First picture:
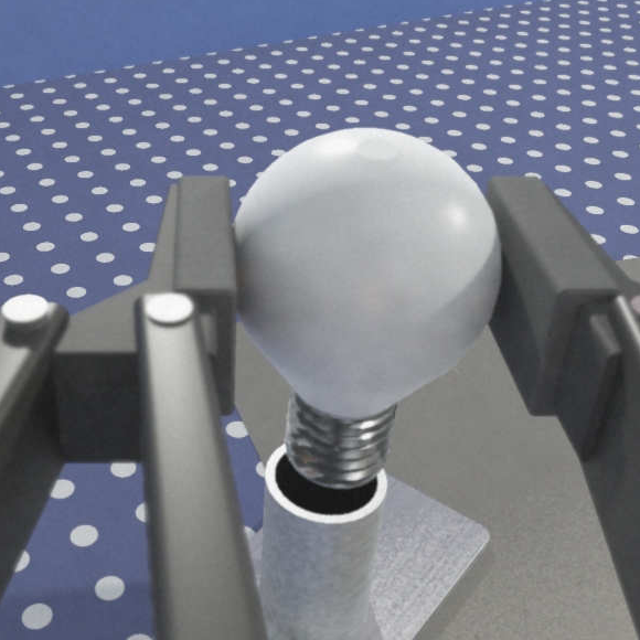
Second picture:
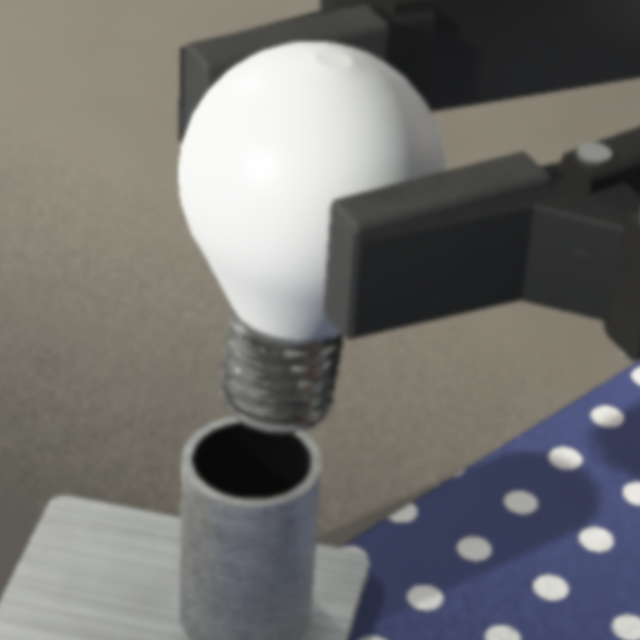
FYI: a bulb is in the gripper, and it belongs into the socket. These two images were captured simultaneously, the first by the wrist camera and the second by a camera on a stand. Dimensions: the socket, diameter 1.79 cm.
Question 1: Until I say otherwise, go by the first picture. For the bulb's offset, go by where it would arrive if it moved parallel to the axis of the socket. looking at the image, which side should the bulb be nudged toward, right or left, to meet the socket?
left
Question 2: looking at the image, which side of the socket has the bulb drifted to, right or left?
right
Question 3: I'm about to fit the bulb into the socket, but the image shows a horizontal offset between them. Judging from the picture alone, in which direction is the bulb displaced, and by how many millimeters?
Right, 1.2 mm.
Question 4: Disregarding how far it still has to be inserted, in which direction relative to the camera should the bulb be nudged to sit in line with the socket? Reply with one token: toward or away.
away
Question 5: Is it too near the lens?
Yes
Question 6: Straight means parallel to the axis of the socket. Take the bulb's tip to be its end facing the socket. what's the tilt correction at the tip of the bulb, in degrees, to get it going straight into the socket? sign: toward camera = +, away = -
+6°
